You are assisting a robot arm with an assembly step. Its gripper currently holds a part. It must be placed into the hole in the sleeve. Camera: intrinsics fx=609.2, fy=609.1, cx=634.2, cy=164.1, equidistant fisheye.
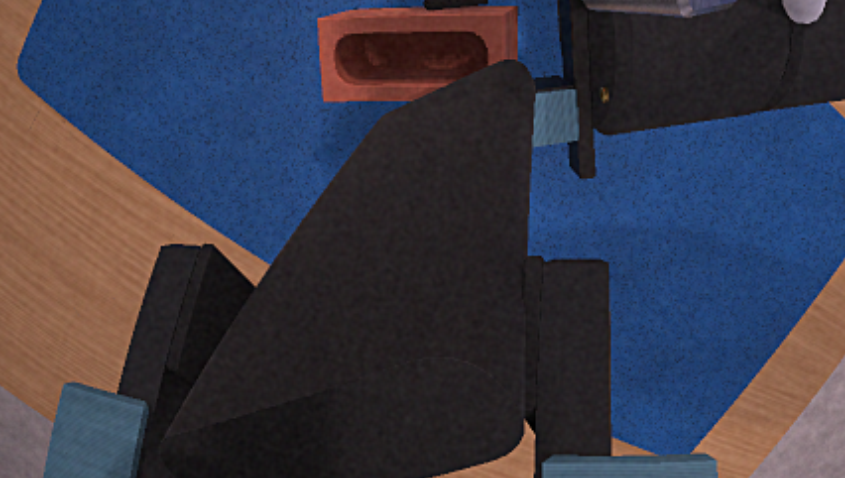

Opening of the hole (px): (407, 58)
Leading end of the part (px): (453, 111)
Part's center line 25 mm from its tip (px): (438, 143)
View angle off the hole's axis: 20°
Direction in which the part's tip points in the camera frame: [-0.14, -0.38, 0.92]
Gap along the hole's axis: 13.3 mm
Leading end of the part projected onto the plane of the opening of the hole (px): (463, 100)
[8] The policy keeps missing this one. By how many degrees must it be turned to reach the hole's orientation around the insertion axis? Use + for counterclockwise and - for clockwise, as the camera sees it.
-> -23°
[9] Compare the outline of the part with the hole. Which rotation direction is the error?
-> Counterclockwise
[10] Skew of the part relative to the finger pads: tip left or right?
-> Left
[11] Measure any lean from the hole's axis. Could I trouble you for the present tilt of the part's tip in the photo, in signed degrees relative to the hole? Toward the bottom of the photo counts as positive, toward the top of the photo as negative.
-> -3°
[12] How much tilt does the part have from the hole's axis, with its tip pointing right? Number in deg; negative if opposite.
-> -4
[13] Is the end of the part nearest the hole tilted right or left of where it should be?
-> left
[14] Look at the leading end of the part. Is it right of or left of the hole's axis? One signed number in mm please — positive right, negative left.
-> 16.1
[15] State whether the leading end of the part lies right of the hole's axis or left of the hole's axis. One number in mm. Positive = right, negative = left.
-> 16.1
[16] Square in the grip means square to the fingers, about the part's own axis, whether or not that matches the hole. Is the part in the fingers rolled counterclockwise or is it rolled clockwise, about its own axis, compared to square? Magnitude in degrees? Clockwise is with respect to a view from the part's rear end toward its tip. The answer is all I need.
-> 21° counterclockwise
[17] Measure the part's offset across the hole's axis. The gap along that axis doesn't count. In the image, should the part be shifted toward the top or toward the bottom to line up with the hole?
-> Toward the top
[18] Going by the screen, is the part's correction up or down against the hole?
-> The correction is up on the screen.
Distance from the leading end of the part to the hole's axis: 20.7 mm
